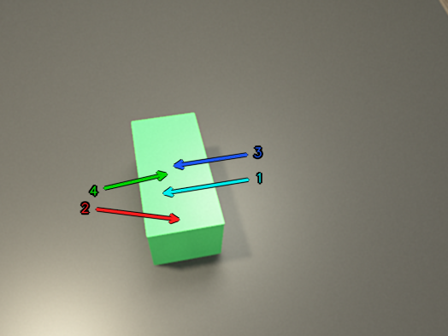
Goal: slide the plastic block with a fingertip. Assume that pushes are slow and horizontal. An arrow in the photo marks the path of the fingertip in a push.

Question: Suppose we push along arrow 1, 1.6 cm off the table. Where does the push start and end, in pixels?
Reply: From (247, 179) to (164, 193)

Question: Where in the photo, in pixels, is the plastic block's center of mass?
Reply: (174, 185)

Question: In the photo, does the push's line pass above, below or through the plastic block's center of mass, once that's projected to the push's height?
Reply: Through it

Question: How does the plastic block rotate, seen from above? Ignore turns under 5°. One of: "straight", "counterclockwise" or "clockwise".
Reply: straight
